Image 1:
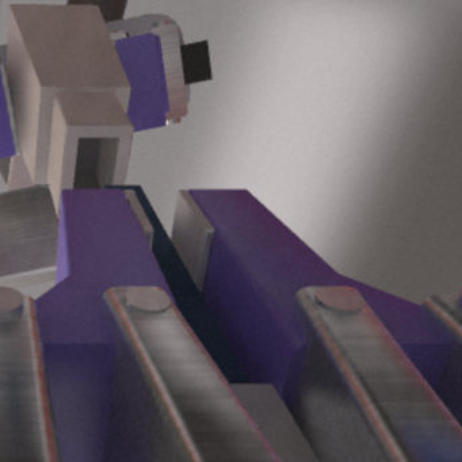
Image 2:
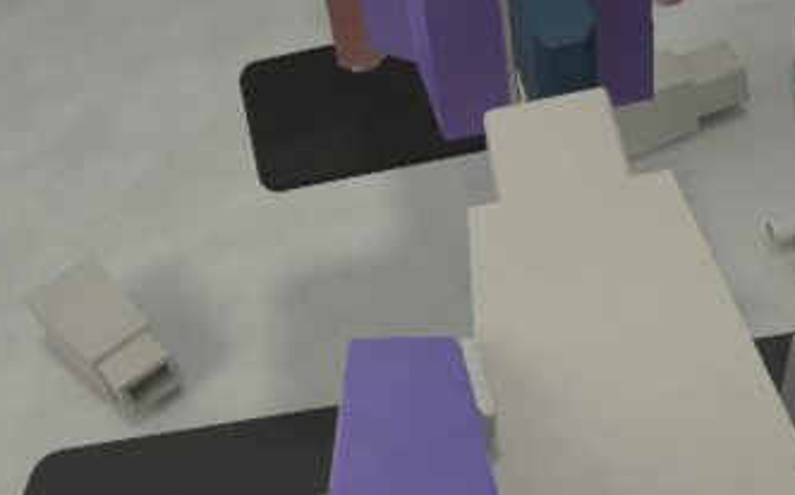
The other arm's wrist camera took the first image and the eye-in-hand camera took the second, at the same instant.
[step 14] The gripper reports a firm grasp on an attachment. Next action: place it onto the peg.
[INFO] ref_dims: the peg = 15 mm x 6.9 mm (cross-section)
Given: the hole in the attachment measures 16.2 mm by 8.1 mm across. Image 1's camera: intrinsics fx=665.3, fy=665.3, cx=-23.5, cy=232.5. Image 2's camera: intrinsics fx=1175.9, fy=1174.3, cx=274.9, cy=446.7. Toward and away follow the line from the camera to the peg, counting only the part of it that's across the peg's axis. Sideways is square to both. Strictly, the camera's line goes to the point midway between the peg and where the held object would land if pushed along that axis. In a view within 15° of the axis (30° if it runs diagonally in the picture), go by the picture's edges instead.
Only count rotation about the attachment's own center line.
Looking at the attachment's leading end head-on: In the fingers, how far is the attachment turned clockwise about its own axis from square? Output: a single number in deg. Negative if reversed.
12.7

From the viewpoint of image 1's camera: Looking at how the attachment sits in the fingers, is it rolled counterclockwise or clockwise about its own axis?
Clockwise

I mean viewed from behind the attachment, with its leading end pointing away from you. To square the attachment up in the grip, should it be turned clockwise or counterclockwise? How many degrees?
12.7° clockwise

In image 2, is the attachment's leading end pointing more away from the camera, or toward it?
Away
